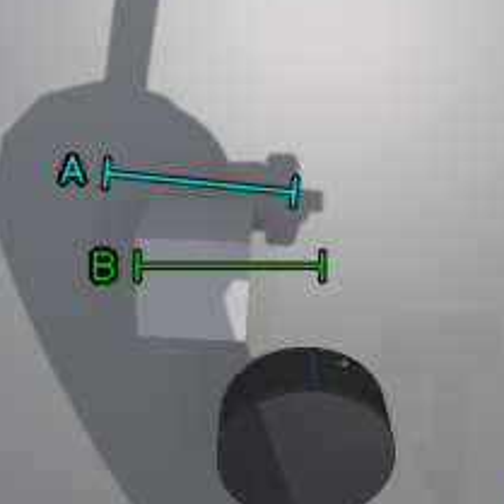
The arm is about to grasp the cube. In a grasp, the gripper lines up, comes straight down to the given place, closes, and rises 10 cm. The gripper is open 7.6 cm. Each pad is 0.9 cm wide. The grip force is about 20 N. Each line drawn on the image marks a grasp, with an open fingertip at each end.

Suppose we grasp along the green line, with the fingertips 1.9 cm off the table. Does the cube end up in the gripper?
Yes.
